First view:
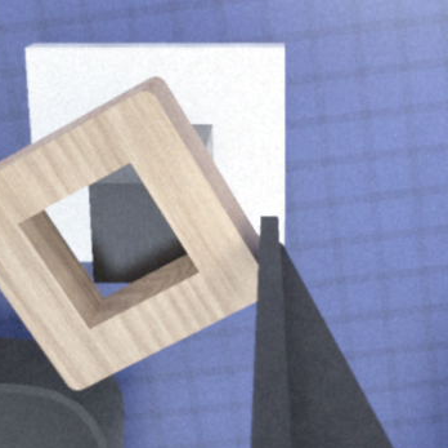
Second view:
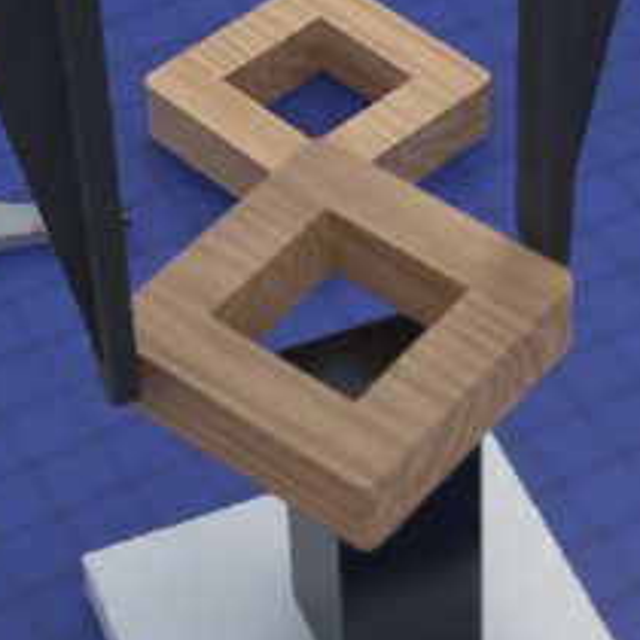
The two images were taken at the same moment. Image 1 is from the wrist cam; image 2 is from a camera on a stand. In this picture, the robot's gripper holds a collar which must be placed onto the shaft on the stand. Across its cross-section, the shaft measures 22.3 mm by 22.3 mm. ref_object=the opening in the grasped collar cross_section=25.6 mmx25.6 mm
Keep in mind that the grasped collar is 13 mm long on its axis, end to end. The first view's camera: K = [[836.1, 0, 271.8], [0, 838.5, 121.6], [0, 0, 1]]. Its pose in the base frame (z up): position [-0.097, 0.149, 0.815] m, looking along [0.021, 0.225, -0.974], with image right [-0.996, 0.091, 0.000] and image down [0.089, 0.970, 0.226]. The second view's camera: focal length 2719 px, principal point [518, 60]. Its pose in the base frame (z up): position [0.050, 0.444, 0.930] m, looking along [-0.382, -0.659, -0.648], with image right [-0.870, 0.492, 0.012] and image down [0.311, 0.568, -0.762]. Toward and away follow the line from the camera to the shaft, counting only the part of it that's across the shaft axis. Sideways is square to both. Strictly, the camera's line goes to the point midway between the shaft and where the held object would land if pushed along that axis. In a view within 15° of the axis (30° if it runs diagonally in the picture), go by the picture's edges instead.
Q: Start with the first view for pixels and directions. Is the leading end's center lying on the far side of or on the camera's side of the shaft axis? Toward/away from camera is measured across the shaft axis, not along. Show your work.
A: The first view: leading end at [122, 221], shaft at [143, 233]
The second view: leading end at [343, 366], shaft at [378, 381]
Let g be the gap along the axis, d the offset away from the first view's camera, and s the offset to the right in the first view
s ≈ -5.0 mm
In the first view it looks -0.7 mm out along the axis: 0.38 g + 0.92 d + 0.03 s = -0.7
In the second view it looks 2.2 mm out along the axis: 0.68 g - 0.73 d - 0.06 s = 2.2
Solving: g = 1.5 mm, d = -1.2 mm
=> camera's side

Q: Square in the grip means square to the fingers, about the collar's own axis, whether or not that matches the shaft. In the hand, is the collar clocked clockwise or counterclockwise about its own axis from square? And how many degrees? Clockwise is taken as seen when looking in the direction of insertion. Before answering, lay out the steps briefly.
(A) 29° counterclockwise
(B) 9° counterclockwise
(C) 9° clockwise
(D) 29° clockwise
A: Across its leading end, its midline runs from [61, 126] to [180, 311]
Square in the fingers, that would run from [117, 112] to [127, 323]
So it's rolled about 29° counterclockwise
=> A

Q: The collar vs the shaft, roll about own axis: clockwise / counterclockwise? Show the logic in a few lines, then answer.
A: Across its leading end, its midline runs from [61, 126] to [180, 311]
Matched to the shaft, that would run from [117, 112] to [127, 323]
So it's rolled about 29° counterclockwise
=> counterclockwise

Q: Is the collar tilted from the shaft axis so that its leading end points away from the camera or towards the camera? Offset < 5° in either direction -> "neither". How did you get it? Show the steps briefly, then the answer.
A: If it were straight, the collar would be seen about 22° from end-on
It's seen about 25° from end-on
Its back end leans 25 - 22 = 3° away from the camera, so its leading end points towards the camera
=> neither
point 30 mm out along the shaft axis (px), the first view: [117, 294]
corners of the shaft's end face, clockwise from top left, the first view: [88, 183], [195, 183], [197, 283], [93, 283]
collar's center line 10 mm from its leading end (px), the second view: [341, 318]
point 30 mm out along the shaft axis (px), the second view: [374, 226]
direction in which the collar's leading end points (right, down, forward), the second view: [-0.01, 0.73, 0.68]
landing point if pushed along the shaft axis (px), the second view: [344, 373]
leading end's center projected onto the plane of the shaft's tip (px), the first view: [124, 219]

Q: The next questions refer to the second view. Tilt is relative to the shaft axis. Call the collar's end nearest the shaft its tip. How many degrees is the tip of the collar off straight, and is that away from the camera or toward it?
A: 3°, away from the camera

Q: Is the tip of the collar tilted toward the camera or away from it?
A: away

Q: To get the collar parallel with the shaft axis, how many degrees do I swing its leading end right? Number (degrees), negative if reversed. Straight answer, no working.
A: 0
